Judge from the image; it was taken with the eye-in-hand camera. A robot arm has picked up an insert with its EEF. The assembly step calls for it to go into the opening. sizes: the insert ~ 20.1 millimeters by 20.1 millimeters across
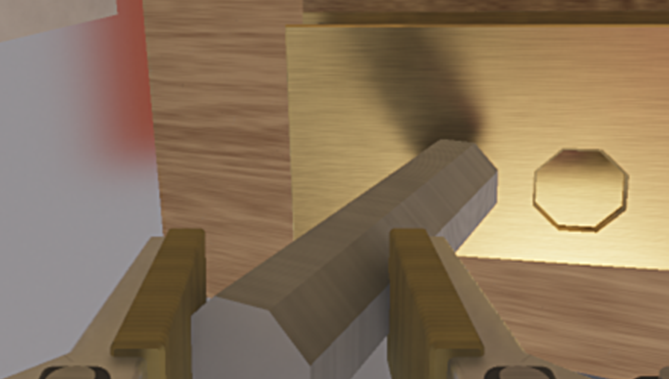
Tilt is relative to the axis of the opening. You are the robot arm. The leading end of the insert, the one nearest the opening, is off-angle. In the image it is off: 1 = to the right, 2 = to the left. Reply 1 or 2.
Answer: 1

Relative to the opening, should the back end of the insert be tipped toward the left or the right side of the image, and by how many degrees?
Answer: Toward the right side, 15 degrees

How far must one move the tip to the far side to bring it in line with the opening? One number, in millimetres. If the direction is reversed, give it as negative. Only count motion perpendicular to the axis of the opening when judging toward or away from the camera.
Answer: 12

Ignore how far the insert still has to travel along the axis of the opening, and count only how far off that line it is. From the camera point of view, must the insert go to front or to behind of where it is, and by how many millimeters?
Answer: To behind, 12 mm

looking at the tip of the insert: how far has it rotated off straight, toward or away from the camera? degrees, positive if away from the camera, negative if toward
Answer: +8°

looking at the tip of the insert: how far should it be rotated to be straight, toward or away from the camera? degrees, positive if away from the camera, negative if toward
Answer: -8°
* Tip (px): (456, 180)
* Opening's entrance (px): (579, 190)
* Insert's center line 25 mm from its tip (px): (422, 211)
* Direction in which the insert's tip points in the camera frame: [0.48, -0.15, 0.86]
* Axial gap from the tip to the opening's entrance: 10 mm
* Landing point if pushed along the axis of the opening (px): (456, 166)
